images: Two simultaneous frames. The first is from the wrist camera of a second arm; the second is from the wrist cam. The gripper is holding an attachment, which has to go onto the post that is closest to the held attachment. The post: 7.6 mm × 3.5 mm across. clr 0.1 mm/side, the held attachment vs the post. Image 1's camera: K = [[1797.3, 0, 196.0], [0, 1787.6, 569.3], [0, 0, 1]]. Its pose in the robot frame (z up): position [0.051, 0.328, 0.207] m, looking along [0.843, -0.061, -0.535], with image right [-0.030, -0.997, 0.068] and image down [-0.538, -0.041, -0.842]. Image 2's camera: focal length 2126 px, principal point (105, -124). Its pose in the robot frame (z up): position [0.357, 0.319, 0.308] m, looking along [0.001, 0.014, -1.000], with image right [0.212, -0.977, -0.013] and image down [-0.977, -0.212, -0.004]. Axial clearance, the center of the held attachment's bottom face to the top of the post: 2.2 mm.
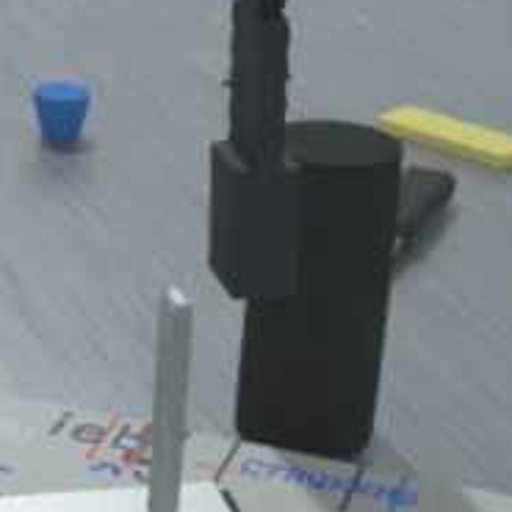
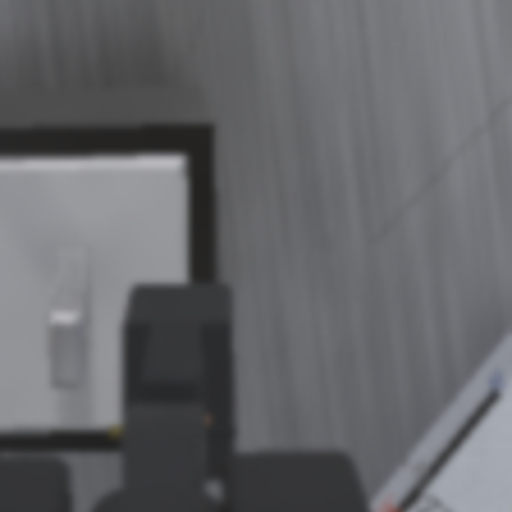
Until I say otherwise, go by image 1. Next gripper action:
Tilt the attachment's rear end 3 deg right, pivoting on its leading end. Move the attachment 0.0112 m left and 0.0035 m towards the camera. Then push it straight on.
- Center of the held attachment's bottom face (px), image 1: (250, 280)
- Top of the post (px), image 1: (177, 296)
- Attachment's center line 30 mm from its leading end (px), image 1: (257, 91)
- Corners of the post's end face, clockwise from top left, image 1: (162, 287), (180, 287), (191, 305), (173, 306)
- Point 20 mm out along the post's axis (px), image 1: (185, 173)
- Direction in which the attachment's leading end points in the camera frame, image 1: [-0.02, 0.85, 0.53]
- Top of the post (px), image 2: (66, 352)
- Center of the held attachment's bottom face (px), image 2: (183, 355)
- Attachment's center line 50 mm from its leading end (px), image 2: (168, 490)
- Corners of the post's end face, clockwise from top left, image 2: (51, 318), (79, 317), (81, 387), (52, 387)
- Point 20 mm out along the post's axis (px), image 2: (59, 401)
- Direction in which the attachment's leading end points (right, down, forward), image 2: [0.06, 0.02, 1.00]
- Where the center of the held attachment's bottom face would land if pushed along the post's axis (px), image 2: (182, 350)
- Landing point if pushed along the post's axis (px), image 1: (249, 293)
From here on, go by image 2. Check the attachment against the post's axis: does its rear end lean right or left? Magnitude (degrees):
Left, 3 deg
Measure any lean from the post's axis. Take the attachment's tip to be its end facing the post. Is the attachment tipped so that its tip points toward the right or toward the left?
Its tip points toward the right.
